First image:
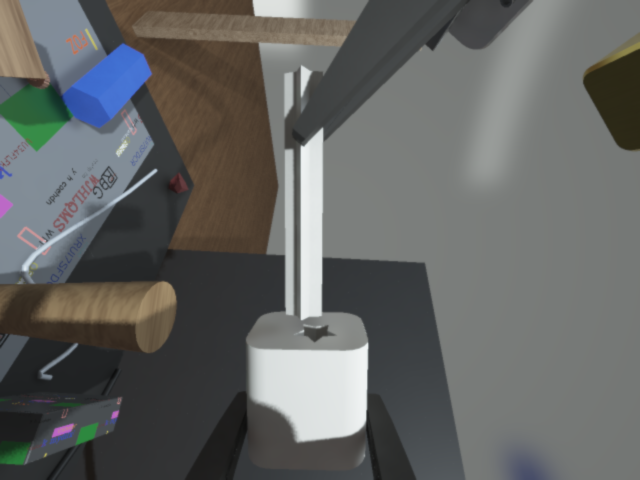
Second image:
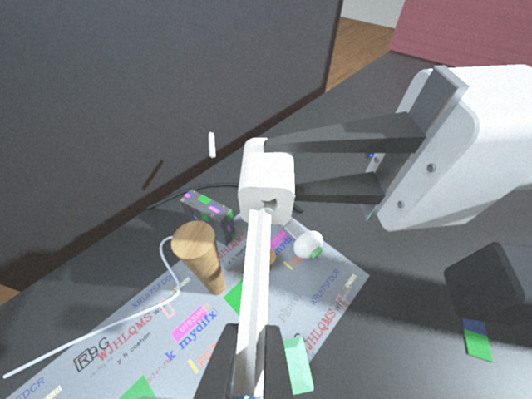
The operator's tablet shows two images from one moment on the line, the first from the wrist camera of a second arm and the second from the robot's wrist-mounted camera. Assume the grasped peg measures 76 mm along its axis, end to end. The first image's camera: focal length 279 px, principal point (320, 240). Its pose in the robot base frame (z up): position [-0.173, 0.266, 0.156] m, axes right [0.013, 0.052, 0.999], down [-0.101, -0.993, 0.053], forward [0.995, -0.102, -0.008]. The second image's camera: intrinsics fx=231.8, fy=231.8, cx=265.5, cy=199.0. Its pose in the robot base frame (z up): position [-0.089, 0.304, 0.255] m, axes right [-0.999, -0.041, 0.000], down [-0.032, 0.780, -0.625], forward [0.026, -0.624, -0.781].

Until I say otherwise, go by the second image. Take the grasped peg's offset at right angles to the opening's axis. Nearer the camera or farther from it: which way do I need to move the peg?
Nearer the camera.

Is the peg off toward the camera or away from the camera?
away from the camera

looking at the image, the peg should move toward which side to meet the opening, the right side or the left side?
the right side

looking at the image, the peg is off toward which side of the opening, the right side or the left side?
the left side

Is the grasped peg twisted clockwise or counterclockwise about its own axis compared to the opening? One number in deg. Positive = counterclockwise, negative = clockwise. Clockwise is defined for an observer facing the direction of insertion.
-6
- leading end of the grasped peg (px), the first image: (304, 313)
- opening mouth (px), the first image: (315, 332)
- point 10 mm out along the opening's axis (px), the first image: (315, 301)
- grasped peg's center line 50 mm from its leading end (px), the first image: (304, 160)
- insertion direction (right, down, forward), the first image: [-0.01, 0.99, 0.10]
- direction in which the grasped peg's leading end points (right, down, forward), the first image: [-0.01, 0.99, 0.10]
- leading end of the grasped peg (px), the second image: (259, 214)
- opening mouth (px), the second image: (271, 205)
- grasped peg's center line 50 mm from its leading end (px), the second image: (252, 315)
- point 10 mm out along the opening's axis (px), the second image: (270, 221)
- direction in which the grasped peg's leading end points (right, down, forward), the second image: [0.04, -0.81, 0.59]
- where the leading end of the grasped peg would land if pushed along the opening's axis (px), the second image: (259, 208)
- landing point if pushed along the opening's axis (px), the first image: (304, 323)

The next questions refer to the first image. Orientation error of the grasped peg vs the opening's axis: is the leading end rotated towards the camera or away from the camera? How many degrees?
0 degrees

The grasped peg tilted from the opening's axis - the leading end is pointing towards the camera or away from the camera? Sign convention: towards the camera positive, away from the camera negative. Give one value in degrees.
0
